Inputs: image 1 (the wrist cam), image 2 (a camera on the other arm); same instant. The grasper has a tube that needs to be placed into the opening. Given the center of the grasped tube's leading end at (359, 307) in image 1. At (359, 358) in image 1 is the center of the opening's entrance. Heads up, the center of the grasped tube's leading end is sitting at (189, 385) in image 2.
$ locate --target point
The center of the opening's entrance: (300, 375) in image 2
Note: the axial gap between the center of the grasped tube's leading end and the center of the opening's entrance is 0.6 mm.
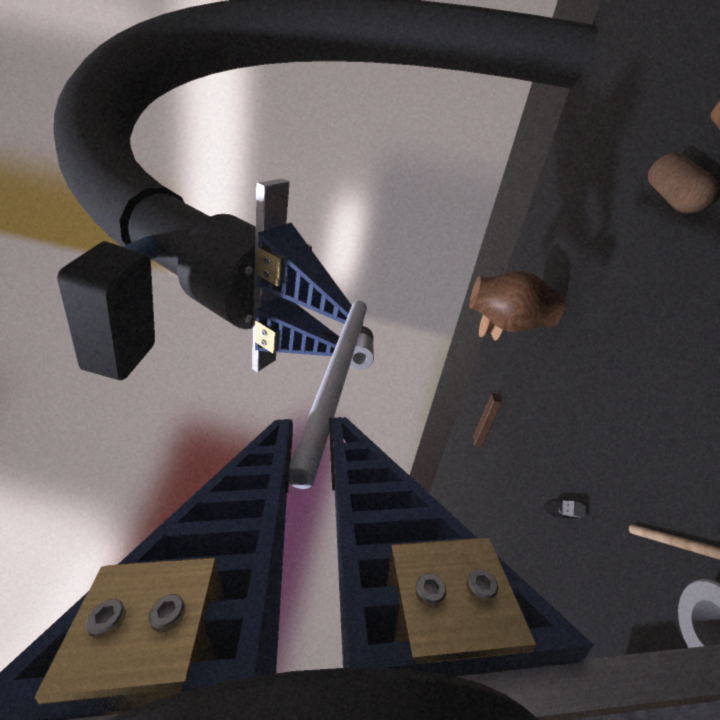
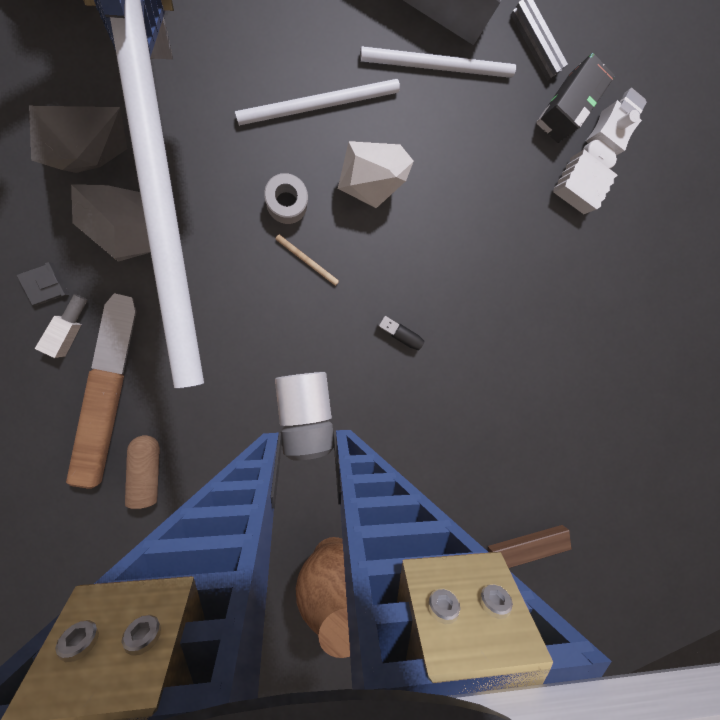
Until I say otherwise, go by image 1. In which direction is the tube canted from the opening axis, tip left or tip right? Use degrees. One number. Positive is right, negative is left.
7
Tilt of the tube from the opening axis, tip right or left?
Right
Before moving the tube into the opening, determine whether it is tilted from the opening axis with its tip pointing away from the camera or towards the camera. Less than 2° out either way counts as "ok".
Away
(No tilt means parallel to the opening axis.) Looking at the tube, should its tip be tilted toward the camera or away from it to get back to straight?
toward
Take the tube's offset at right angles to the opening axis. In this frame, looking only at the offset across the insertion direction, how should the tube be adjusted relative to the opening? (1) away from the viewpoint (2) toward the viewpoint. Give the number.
1
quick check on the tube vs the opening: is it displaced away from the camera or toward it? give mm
toward the camera, 30.6 mm
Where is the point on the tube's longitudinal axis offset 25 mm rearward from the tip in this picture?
(351, 331)
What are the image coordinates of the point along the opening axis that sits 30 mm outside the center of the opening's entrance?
(358, 394)
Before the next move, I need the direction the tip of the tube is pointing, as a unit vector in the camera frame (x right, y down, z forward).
[0.14, -0.52, 0.84]
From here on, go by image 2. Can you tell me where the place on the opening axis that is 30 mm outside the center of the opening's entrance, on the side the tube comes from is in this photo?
(289, 276)
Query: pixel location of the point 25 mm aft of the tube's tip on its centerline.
(173, 293)
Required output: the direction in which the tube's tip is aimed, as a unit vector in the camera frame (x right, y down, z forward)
[0.13, 0.99, 0.08]
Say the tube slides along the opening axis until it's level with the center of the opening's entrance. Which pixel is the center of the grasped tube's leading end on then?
(189, 387)
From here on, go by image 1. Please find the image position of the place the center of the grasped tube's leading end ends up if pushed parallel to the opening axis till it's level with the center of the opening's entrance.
(359, 307)
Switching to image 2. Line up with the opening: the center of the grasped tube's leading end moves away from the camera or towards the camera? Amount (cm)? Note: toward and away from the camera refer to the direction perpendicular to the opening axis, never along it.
0.10 cm away
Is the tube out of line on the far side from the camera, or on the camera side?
On the camera side, 1.0 mm.
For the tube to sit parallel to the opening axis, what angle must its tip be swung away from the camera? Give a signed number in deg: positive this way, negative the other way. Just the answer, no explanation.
-7
